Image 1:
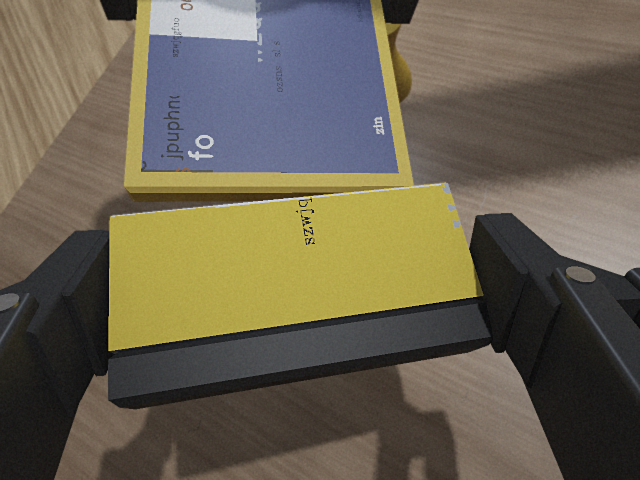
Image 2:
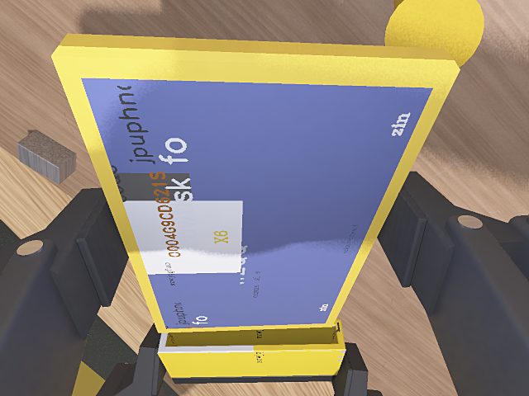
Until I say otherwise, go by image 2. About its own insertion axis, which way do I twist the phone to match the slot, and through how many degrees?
Clockwise, through 3 degrees.

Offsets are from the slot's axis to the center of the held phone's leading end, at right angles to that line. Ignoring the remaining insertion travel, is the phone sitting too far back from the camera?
Yes.

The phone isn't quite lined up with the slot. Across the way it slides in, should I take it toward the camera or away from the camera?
toward

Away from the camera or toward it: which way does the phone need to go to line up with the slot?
toward

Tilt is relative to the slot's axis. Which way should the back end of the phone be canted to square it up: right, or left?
It should be canted left.

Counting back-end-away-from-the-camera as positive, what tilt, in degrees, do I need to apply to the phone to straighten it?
3 degrees

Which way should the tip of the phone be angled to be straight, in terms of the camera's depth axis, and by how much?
Toward the camera, 3°

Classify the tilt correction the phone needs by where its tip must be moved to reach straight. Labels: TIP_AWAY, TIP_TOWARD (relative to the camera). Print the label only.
TIP_TOWARD

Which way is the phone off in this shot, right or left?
It's off to the left.

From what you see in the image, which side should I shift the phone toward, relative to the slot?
The right

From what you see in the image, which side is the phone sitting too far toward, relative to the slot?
The left
